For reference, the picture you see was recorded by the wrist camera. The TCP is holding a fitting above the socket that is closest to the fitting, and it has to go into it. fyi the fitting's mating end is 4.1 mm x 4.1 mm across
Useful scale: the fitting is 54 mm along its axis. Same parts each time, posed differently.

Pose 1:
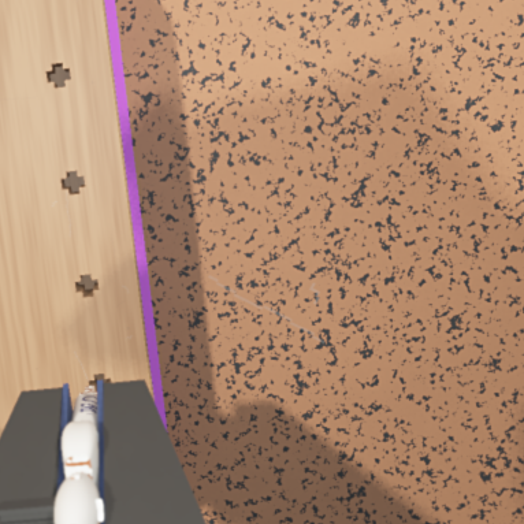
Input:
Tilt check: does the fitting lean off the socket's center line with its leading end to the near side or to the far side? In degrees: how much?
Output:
2 degrees to the far side

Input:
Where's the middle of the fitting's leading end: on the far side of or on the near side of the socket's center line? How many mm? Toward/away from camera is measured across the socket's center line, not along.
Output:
0.3 mm to the near side

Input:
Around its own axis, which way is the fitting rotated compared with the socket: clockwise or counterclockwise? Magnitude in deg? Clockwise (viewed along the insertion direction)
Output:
1 degree clockwise

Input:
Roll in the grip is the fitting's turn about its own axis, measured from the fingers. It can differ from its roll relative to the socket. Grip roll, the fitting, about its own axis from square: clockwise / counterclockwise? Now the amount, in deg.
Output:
0 degrees

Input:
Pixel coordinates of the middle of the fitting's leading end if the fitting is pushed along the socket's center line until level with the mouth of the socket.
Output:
(92, 382)

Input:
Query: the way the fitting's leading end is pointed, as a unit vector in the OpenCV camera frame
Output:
[0.04, -0.11, 0.99]

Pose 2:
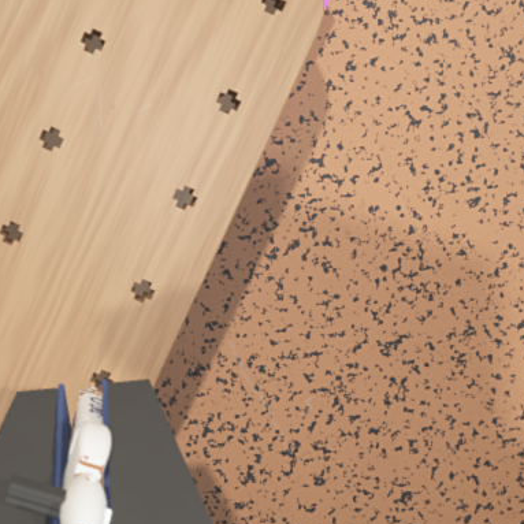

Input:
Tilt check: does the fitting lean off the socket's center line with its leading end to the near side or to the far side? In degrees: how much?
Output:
0 degrees

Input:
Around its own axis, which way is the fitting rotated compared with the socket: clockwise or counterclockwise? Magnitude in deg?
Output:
6 degrees counterclockwise

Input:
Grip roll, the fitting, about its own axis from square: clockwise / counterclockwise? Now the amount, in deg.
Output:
24 degrees clockwise

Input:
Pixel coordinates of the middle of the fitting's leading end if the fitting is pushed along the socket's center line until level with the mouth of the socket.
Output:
(91, 380)

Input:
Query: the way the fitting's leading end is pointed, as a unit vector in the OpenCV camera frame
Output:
[0.01, -0.12, 0.99]

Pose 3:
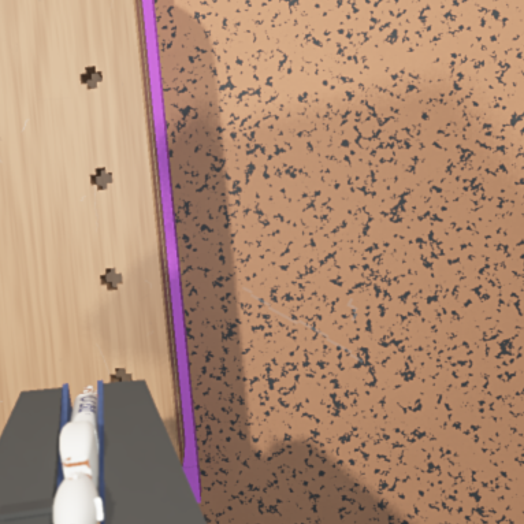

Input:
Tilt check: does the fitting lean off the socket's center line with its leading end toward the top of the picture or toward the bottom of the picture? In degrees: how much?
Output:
4 degrees up

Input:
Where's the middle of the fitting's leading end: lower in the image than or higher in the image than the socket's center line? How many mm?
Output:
1.1 mm lower

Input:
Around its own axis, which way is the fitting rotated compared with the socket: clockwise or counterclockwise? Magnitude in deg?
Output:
3 degrees counterclockwise

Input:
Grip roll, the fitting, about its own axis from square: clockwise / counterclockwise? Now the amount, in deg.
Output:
3 degrees counterclockwise

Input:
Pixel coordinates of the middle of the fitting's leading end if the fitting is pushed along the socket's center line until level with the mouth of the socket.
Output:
(99, 383)

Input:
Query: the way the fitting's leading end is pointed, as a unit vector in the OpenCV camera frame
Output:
[0.04, -0.11, 0.99]

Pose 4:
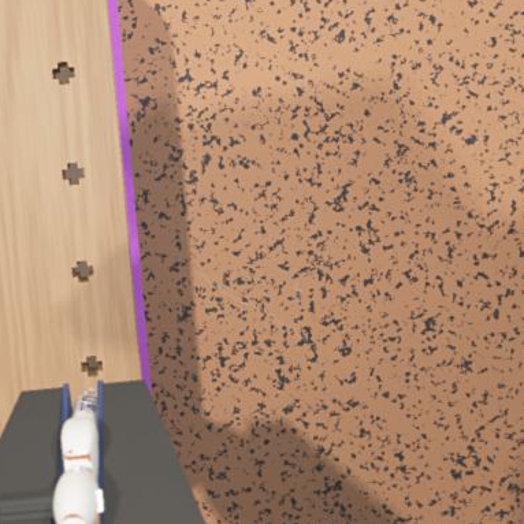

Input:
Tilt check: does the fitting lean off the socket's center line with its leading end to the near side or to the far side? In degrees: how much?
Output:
2 degrees to the far side

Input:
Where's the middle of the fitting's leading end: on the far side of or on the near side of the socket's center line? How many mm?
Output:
1.7 mm to the far side

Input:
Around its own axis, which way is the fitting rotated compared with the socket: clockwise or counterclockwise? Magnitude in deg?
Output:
1 degree counterclockwise

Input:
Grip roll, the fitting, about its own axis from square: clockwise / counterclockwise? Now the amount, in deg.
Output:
0 degrees

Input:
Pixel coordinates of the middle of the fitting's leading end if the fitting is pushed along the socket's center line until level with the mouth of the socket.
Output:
(93, 374)

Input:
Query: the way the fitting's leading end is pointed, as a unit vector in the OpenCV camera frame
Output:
[0.03, -0.08, 1.00]

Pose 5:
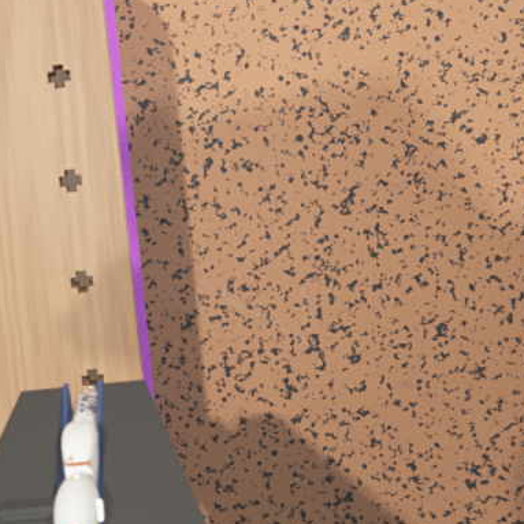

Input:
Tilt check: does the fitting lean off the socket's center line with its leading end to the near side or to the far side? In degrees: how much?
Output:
0 degrees

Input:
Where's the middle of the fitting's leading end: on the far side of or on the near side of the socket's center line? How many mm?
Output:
0.0 mm

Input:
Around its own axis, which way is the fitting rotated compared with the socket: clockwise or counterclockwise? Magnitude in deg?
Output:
0 degrees

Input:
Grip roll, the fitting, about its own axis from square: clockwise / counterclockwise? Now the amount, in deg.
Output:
0 degrees

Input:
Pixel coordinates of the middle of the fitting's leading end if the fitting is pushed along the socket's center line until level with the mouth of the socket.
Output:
(92, 379)

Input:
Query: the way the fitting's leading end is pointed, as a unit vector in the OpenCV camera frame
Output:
[0.04, -0.11, 0.99]

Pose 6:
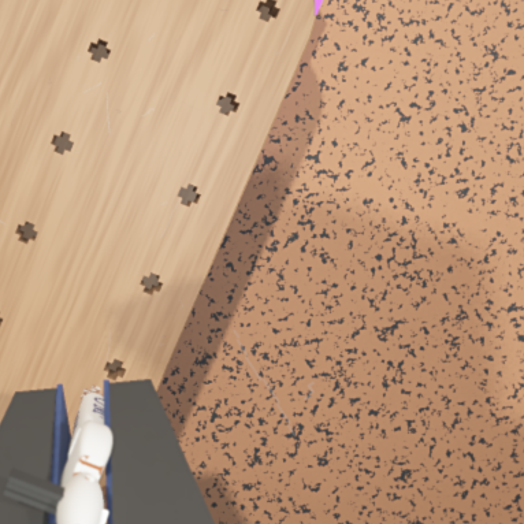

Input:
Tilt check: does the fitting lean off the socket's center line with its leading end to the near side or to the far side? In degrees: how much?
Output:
0 degrees

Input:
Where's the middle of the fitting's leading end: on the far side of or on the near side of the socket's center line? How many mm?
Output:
0.3 mm to the near side

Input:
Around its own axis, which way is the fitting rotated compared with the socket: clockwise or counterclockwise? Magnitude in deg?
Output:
1 degree counterclockwise

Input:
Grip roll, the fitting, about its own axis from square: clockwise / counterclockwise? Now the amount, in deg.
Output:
27 degrees clockwise

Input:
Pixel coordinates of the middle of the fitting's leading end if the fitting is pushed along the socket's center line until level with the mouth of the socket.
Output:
(96, 367)

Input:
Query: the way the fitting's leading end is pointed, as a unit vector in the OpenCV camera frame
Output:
[0.04, -0.11, 0.99]

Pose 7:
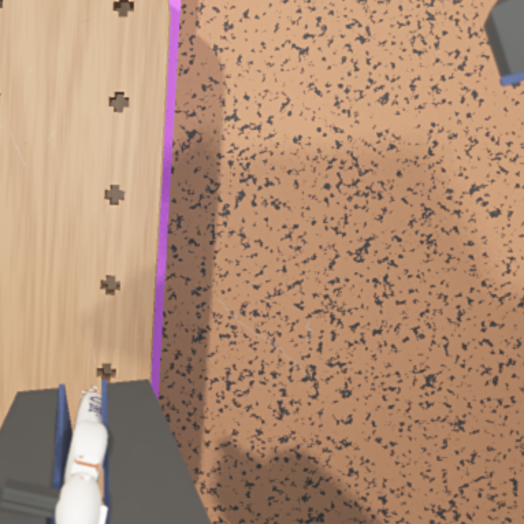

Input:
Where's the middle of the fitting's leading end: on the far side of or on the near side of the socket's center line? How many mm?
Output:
3.6 mm to the near side

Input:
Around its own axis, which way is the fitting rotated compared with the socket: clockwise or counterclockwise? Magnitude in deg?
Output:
9 degrees clockwise

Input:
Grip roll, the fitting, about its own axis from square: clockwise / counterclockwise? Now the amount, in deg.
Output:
18 degrees clockwise

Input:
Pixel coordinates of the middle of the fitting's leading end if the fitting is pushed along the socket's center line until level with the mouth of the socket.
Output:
(104, 356)

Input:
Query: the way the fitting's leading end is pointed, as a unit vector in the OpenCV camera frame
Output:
[0.04, -0.11, 0.99]

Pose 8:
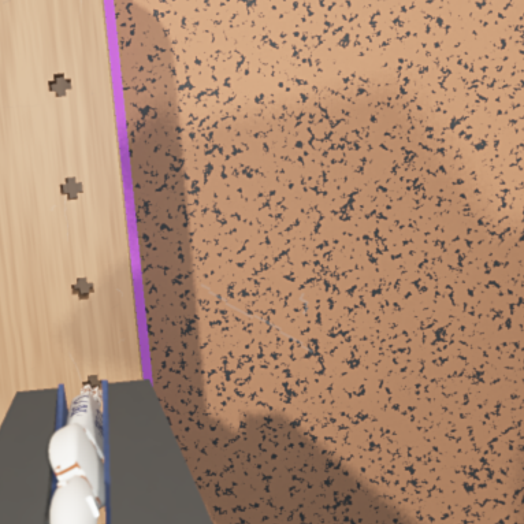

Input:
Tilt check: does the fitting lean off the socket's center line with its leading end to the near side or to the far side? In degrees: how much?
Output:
1 degree to the near side

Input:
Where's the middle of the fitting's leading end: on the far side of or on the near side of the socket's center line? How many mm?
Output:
1.9 mm to the near side

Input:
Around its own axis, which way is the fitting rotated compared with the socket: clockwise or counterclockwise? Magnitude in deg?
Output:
23 degrees counterclockwise

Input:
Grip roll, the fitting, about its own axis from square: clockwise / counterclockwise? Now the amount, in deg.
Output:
23 degrees counterclockwise

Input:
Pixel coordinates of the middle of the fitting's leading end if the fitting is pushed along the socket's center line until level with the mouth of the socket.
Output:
(92, 376)

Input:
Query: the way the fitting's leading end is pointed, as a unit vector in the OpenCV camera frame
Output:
[0.04, -0.13, 0.99]
